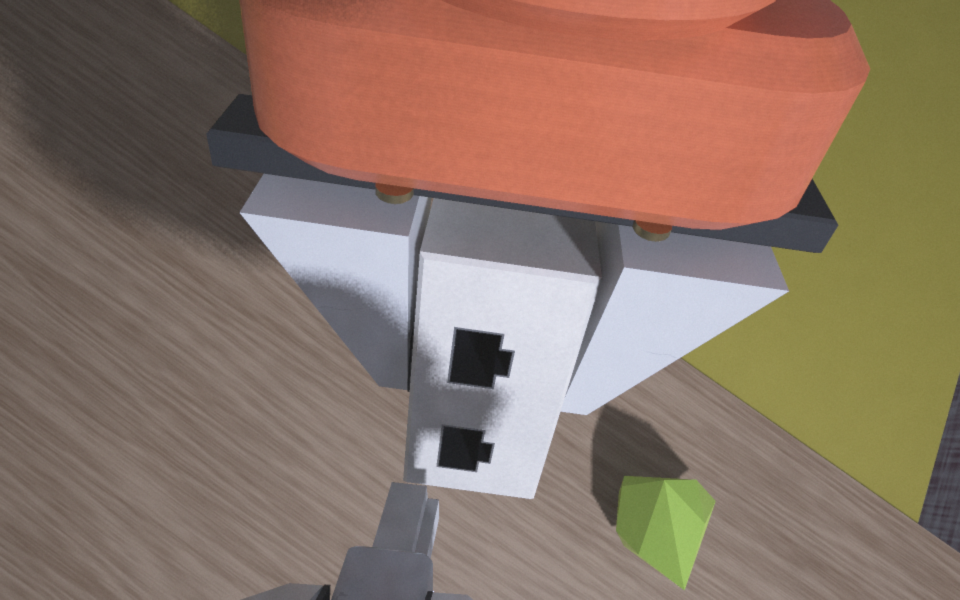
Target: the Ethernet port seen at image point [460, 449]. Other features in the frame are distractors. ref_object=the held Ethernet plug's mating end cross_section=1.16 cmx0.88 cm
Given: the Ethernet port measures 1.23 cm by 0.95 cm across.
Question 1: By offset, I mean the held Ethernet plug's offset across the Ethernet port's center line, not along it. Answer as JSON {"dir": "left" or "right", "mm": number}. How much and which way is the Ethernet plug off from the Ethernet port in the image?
{"dir": "left", "mm": 7.7}
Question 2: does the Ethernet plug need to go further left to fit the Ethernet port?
no
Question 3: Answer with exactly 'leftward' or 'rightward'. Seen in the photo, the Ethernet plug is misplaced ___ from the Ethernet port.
leftward
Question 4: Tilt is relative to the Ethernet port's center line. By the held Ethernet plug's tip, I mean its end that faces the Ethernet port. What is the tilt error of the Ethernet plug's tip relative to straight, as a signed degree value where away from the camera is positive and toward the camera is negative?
+7.0°
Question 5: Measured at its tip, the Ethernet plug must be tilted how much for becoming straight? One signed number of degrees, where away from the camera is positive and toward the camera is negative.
-7.0°
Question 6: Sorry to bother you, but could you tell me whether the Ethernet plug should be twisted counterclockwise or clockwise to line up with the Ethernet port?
Clockwise
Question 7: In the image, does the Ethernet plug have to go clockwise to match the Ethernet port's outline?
Yes.
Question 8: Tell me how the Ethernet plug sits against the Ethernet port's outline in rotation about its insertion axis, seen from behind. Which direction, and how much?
Counterclockwise, 5.9 degrees
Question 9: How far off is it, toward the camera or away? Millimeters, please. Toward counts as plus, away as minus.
-8.8 mm
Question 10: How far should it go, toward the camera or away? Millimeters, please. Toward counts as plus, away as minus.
+8.8 mm
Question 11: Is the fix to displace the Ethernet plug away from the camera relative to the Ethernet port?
No
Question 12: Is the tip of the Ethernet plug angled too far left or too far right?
Too far right
